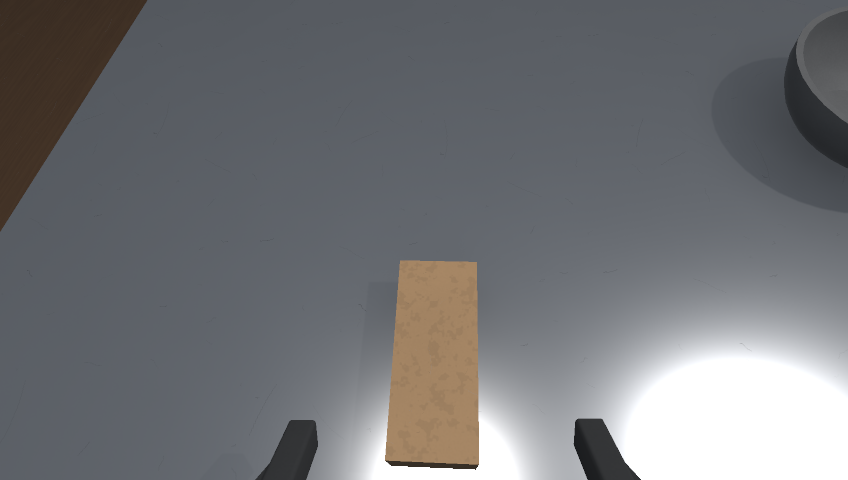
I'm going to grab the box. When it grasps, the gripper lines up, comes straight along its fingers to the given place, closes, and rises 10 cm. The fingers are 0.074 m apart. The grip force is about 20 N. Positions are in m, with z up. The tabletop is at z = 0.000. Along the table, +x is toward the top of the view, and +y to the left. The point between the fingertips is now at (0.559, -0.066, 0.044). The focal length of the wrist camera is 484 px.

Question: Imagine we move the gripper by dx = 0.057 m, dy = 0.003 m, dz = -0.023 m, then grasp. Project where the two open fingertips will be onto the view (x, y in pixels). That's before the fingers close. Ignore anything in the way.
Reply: (339, 286) and (530, 283)

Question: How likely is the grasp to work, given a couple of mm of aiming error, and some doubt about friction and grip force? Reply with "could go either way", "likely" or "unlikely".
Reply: could go either way

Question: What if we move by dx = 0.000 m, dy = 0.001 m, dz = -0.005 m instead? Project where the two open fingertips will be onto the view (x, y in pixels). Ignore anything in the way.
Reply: (319, 435) and (567, 434)
